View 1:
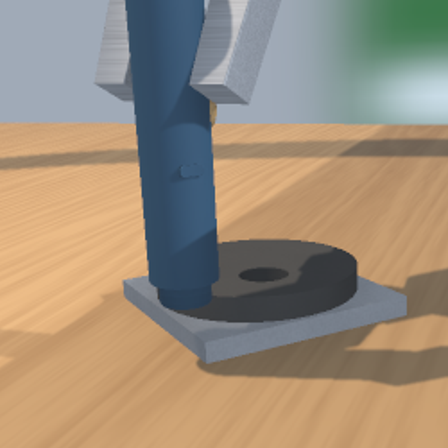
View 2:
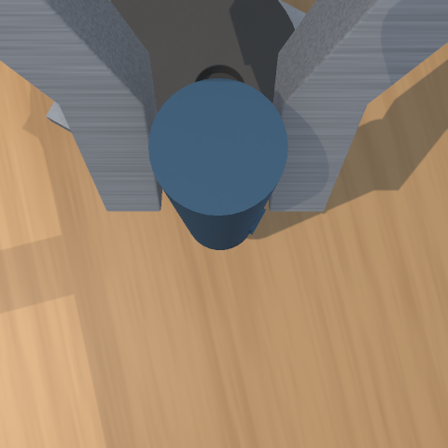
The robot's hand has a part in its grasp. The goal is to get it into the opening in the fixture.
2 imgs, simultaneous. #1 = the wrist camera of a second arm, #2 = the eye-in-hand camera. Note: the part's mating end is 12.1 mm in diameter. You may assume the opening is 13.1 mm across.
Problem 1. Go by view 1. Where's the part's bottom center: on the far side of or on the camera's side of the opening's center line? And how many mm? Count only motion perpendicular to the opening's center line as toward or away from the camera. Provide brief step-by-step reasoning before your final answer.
View 1: bottom at [186, 301], opening at [263, 274]
View 2: bottom at [220, 218], opening at [219, 89]
Let g be the gap along the axis, d the offset away from view 1's camera, and s the offset to the right in view 1
s ≈ -19.4 mm
In view 1 it looks -5.6 mm out along the axis: 0.96 g + 0.29 d + 0.01 s = -5.6
In view 2 it looks -30.6 mm out along the axis: 0.33 g + 0.78 d + 0.54 s = -30.6
Solving: g = 2.5 mm, d = -26.8 mm
Answer: 26.8 mm to the camera's side

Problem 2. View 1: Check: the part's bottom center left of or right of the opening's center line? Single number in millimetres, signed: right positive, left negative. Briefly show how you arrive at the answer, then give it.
Bottom at [186, 301], opening at [263, 274]
Gap along the axis ≈ 2.8 mm
Pushed straight in, it lands at [187, 312]
Its miss has a component of 78.6 px left
Scale that way ≈ 4.05 px/mm
Offset = 78.6 / 4.05 = 19.4 mm
Answer: -19.4
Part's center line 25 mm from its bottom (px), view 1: [178, 193]
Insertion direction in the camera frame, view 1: [0.04, 0.94, 0.33]
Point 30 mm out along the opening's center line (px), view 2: [218, 40]
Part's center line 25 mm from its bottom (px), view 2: [219, 205]
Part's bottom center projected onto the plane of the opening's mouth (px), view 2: [220, 220]

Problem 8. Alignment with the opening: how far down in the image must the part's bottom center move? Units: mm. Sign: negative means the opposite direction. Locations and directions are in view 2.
-33.3
